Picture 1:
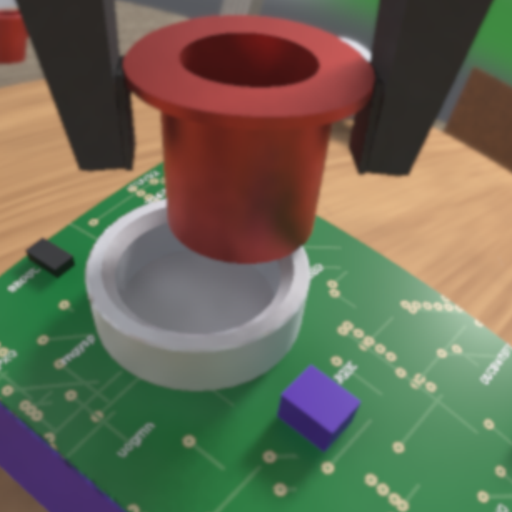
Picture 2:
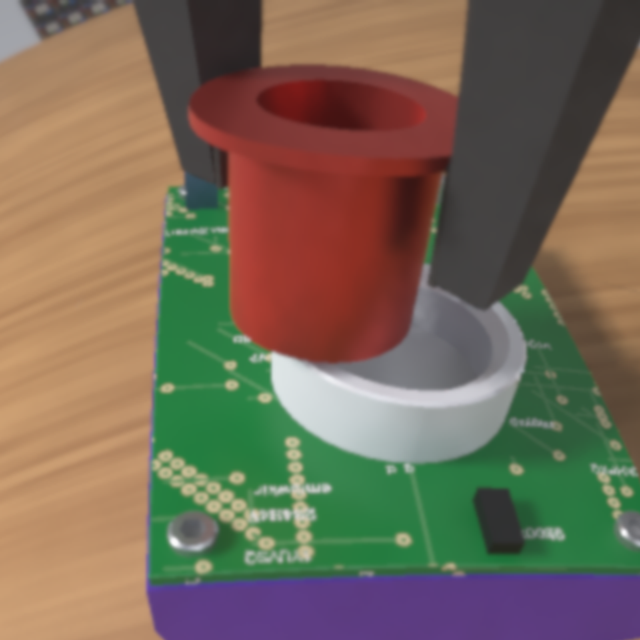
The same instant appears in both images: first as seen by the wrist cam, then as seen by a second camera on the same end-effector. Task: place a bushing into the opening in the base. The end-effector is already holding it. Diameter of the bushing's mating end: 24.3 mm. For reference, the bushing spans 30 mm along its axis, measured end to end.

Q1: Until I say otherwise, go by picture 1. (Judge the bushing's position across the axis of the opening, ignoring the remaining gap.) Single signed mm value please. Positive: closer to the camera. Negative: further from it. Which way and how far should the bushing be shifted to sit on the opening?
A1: 10
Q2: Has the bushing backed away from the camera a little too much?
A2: Yes
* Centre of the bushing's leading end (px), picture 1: (240,214)
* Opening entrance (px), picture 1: (197,262)
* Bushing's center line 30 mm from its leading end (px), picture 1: (249,58)
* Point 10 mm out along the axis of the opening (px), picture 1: (196,217)
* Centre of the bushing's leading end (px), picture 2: (321,308)
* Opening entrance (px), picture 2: (403,320)
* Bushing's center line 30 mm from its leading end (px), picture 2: (341,104)
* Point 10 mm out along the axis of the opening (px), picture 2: (414,262)
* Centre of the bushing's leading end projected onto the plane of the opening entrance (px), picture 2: (320,322)
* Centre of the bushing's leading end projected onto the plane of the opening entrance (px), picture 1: (240,224)
